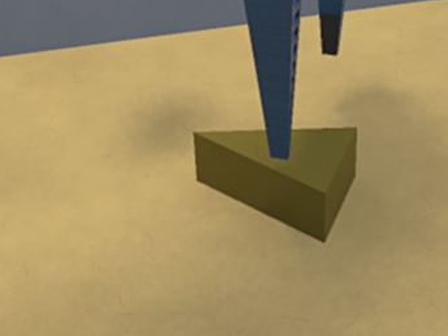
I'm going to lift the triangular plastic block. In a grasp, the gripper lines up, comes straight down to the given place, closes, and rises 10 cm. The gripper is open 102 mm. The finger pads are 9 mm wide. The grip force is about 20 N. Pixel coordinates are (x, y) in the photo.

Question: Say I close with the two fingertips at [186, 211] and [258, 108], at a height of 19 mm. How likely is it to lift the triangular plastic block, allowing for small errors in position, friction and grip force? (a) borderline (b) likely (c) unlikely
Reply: b
